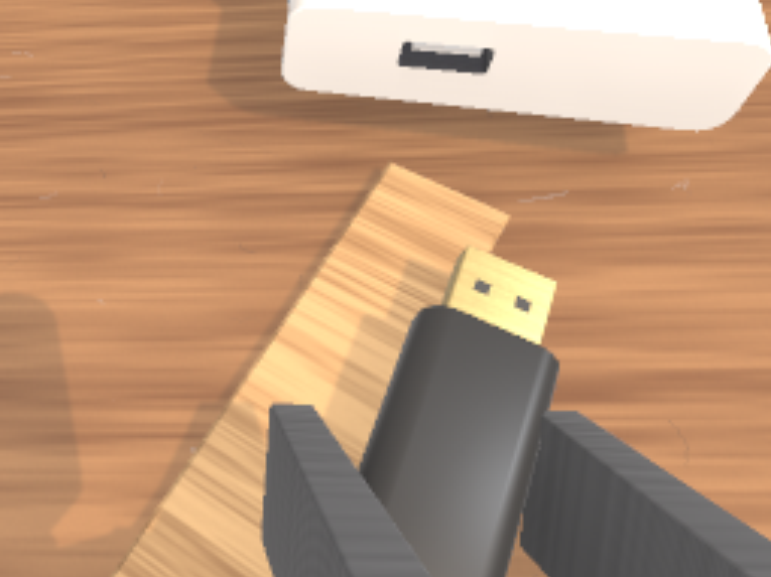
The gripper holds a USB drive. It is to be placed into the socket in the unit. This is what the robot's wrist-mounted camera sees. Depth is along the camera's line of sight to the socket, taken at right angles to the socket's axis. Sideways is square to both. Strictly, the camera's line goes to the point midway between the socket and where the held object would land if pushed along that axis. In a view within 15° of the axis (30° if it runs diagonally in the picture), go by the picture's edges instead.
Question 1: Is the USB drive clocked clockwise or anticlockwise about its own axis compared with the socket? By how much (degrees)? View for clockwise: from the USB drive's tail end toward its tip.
7 deg clockwise
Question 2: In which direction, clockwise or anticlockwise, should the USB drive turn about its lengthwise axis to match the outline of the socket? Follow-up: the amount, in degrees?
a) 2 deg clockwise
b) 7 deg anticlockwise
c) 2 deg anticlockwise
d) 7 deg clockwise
b
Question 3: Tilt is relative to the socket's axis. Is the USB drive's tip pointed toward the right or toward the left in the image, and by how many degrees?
Toward the right, 14°
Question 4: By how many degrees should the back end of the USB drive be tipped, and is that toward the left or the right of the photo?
14°, toward the right.
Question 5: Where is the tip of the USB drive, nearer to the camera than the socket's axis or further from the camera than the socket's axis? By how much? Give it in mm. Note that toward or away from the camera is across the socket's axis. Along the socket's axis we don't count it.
12.0 mm further
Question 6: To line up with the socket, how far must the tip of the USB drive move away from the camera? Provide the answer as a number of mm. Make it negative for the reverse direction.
-12.0
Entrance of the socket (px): (445,57)
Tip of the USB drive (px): (505,270)
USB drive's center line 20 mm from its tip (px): (467,393)
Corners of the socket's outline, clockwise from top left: (403,40), (496,49), (486,74), (396,65)
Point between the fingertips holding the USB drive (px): (417,476)
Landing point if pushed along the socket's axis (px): (498,109)
